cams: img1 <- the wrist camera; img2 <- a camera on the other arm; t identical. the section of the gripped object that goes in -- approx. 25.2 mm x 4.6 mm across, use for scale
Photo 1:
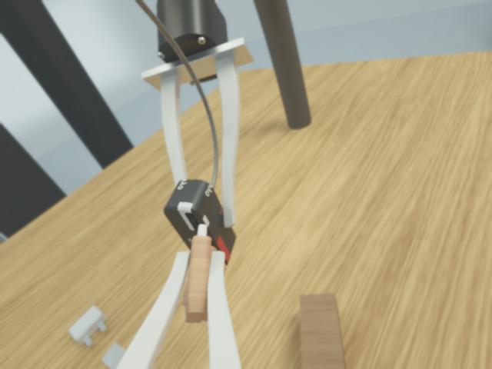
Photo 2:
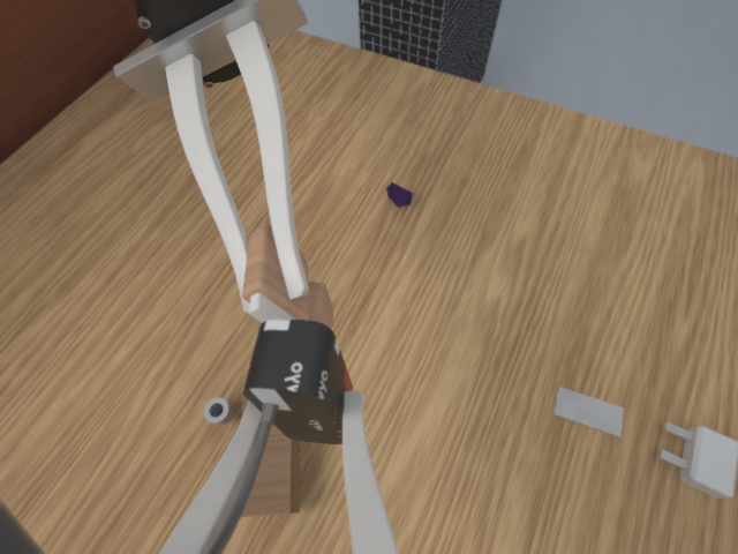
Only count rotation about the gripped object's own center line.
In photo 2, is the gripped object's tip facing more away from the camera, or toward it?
toward

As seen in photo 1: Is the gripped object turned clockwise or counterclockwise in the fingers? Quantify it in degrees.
clockwise, 11 deg

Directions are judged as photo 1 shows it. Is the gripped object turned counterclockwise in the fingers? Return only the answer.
no

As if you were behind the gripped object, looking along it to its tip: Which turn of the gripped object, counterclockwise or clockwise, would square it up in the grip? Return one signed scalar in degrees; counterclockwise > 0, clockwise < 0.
11

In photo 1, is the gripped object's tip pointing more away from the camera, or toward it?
away

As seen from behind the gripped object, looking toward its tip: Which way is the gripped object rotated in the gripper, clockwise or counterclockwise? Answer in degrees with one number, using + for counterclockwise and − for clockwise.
-11
